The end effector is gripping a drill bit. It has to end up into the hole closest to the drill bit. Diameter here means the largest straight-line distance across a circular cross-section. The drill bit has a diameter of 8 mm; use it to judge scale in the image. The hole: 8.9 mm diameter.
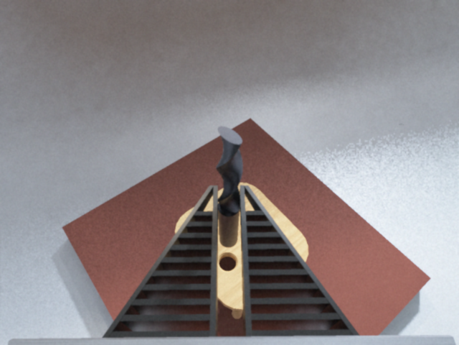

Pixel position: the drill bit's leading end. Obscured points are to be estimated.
(228, 239)

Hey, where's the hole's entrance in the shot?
(227, 262)

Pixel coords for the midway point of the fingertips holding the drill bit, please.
(228, 188)

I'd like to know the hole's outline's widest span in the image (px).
18 px

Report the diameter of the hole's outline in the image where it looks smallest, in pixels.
17 px

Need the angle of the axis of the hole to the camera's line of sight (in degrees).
21°

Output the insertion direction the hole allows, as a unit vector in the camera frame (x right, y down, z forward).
[-0.01, 0.58, 0.81]

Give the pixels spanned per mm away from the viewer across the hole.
1.9

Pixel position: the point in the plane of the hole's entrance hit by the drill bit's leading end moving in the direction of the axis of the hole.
(227, 262)

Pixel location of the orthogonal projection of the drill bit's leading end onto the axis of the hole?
(228, 239)

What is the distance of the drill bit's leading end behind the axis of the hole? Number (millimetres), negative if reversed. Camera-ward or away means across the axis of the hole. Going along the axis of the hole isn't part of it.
-0.2

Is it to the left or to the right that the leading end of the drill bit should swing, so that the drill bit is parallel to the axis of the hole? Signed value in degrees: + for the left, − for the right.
1

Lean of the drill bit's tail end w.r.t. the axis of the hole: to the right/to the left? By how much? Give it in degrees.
Left, 1°

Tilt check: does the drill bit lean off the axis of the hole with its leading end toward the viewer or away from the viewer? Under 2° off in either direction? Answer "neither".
Away

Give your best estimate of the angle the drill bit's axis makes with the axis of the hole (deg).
3°
